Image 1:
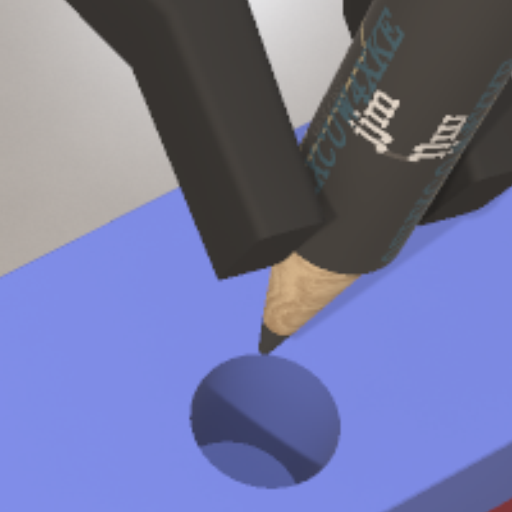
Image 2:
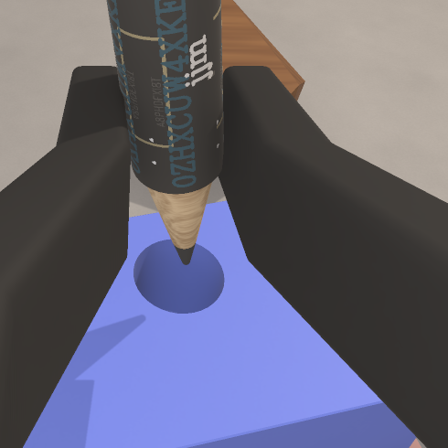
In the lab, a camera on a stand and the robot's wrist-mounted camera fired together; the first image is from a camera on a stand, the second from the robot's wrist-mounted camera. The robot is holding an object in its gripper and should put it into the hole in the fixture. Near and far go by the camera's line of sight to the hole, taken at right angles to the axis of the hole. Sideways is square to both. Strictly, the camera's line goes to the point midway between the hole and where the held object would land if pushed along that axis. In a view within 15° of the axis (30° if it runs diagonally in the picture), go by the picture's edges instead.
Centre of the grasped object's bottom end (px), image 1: [264, 349]
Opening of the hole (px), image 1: [264, 420]
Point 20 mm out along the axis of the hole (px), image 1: [289, 355]
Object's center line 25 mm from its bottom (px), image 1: [321, 249]
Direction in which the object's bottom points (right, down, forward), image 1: [-0.10, 0.54, 0.84]
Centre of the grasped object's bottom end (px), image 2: [186, 261]
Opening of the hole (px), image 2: [178, 274]
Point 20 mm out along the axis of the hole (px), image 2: [187, 217]
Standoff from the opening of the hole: 0.012 m
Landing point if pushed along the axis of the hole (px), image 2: [181, 294]
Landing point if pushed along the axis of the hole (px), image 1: [250, 387]
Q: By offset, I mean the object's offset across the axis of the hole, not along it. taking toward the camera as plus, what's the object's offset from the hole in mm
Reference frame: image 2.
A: +5 mm
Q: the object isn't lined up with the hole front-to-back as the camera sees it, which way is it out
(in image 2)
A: forward, toward the camera
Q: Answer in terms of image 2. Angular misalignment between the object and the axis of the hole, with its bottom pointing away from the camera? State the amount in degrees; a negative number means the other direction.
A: 3
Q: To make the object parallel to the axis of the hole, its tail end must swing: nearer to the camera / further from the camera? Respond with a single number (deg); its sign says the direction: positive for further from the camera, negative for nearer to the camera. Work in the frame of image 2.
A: 3
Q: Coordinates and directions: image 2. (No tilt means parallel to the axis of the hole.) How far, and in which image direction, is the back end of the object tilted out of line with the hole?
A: 8° to the left
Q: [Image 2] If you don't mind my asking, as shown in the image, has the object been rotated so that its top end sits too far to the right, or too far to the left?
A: Its top end sits 8° too far to the left.
